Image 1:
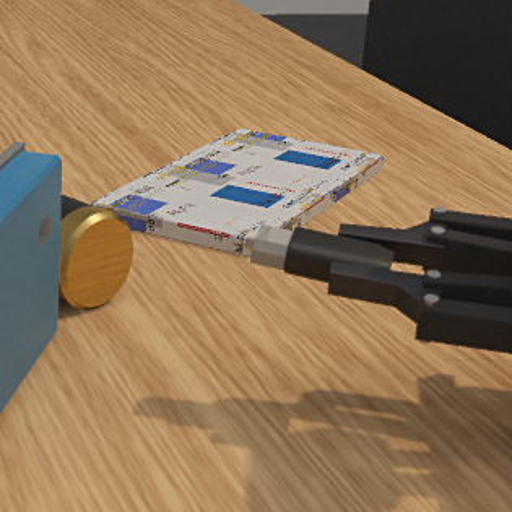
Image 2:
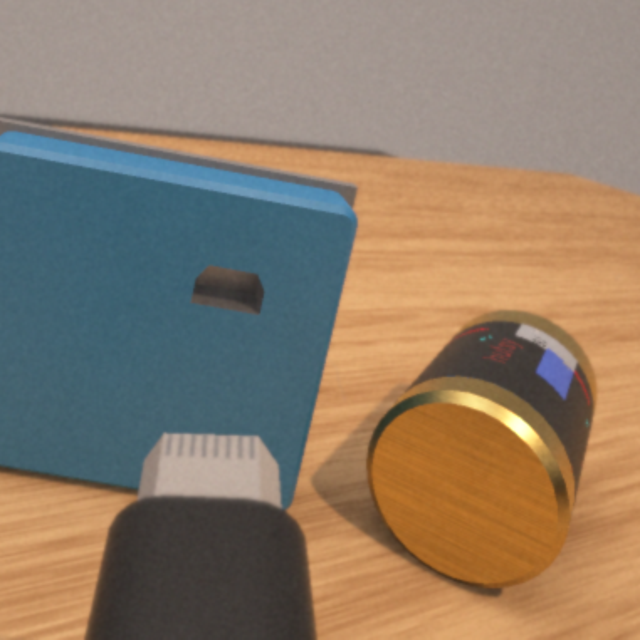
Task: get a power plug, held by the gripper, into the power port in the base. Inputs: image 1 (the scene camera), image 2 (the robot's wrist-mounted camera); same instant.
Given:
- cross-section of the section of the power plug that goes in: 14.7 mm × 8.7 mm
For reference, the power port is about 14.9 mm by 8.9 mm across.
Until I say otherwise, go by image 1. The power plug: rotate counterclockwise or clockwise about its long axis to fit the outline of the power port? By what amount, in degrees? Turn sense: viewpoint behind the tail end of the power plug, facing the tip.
11 degrees clockwise

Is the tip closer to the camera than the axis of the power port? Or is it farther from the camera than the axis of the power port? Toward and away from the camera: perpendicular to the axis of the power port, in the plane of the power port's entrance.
closer

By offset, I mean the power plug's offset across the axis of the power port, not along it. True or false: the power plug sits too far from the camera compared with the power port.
False
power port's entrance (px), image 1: x=44, y=229
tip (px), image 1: x=256, y=241
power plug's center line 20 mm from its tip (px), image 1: x=312, y=254
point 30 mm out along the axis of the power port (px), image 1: x=125, y=239
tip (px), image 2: x=211, y=467
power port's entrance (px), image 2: x=229, y=289
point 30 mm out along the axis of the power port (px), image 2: x=238, y=352
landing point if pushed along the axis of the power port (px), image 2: x=201, y=249
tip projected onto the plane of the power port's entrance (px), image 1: x=39, y=216

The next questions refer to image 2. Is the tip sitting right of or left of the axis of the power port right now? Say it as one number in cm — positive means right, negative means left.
-0.51

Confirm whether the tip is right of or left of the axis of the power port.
left
